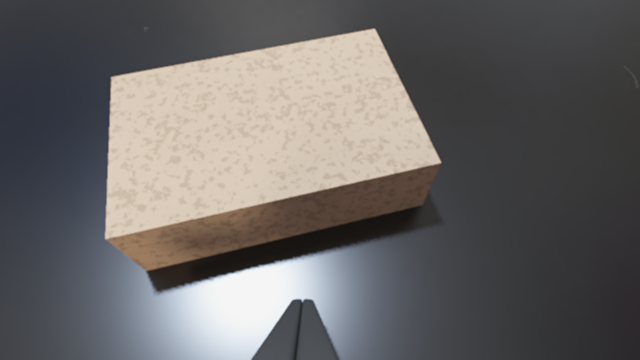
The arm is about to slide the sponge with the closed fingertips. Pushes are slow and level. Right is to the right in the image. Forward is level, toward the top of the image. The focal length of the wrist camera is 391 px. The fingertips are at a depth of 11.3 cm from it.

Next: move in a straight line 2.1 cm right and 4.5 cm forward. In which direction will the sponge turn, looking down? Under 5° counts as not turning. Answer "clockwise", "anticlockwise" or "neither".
anticlockwise
